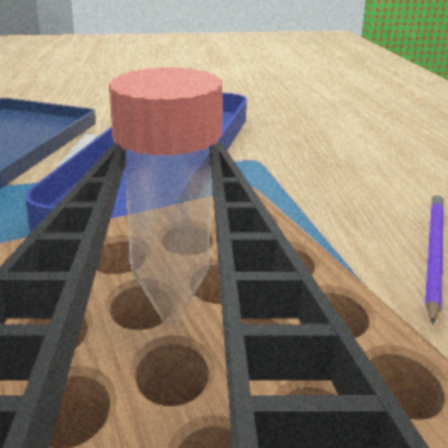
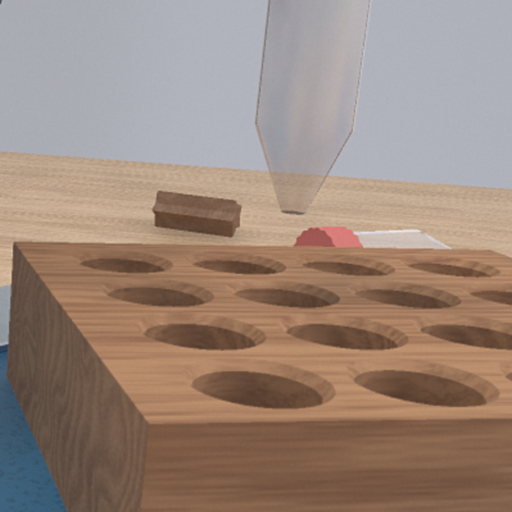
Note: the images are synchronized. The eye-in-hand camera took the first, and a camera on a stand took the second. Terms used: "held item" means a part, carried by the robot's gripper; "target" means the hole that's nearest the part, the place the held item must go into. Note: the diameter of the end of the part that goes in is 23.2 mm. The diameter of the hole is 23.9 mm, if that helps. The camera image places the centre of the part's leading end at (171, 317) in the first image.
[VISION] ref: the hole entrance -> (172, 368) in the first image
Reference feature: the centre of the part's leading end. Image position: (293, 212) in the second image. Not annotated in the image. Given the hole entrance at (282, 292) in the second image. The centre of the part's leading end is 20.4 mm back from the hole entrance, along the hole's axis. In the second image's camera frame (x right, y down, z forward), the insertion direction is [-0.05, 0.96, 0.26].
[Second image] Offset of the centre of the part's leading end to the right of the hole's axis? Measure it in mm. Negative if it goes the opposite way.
0

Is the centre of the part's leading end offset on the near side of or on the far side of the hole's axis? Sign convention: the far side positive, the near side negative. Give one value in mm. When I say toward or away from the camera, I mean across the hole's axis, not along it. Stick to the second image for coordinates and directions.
0
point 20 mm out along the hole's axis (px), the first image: (171, 319)
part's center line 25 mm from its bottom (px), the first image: (170, 249)
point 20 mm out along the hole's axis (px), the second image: (292, 213)
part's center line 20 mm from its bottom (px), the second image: (303, 130)
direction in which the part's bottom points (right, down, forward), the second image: [-0.05, 0.96, 0.26]
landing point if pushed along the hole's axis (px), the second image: (283, 292)
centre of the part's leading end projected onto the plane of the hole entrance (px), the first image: (172, 368)
